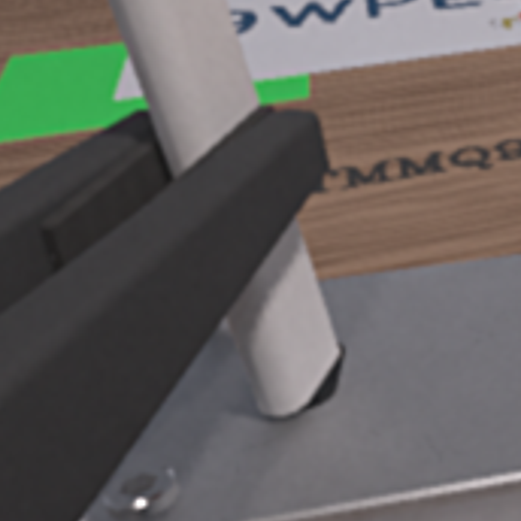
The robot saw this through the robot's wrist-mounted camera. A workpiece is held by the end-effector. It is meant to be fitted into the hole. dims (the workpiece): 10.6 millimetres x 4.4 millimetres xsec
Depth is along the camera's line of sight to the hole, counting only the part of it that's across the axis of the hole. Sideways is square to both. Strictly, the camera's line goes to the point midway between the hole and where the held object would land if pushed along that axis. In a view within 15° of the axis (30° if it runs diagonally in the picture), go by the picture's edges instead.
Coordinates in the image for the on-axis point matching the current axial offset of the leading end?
[312, 371]

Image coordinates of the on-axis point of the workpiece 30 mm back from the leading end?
[206, 105]

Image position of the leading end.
[302, 384]

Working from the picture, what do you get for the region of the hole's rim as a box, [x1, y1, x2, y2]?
[279, 341, 345, 410]

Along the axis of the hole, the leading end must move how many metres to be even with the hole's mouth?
0.0003 m

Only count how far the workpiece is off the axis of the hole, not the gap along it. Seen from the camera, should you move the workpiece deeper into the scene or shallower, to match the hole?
Deeper

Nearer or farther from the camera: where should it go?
farther

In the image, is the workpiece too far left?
Yes

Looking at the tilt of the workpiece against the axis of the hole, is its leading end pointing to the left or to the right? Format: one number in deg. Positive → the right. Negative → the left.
3

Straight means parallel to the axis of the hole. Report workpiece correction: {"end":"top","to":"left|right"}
{"end":"top","to":"right"}

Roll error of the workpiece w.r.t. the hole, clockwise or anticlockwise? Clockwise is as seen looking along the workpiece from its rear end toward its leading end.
Clockwise

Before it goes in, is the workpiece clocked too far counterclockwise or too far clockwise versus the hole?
clockwise

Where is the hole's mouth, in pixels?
[313, 374]

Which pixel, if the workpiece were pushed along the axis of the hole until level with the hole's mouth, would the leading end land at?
[303, 387]

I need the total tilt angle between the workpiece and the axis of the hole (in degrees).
3°
